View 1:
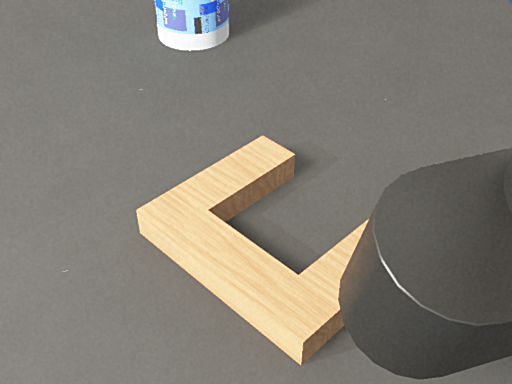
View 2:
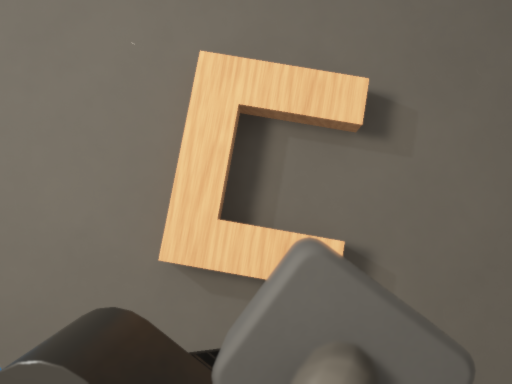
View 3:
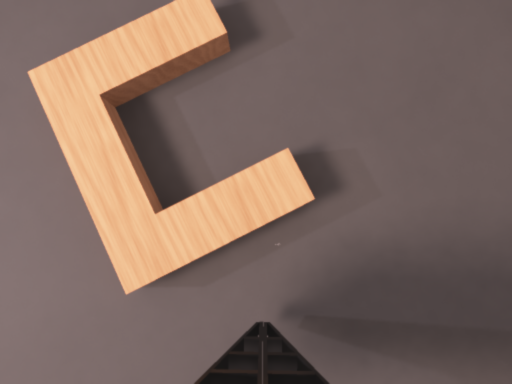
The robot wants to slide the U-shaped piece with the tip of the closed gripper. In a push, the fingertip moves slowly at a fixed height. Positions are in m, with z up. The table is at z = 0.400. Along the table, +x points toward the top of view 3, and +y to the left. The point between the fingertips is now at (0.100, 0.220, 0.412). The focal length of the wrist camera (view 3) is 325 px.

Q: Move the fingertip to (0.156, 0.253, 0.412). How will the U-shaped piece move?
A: It slides along with almost no turn.

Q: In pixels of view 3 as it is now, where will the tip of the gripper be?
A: (200, 218)

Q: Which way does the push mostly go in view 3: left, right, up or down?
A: up

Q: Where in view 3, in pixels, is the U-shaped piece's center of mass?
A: (155, 146)

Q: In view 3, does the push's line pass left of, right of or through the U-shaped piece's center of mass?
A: Through it
